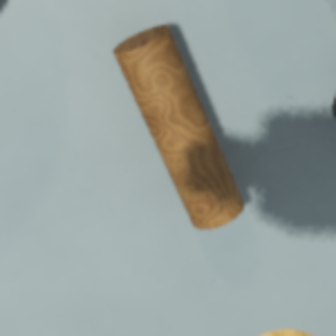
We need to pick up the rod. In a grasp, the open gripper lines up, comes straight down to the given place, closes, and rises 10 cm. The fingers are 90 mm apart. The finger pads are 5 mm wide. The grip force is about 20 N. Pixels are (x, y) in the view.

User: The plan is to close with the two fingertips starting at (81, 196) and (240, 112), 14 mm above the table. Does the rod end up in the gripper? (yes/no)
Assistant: yes
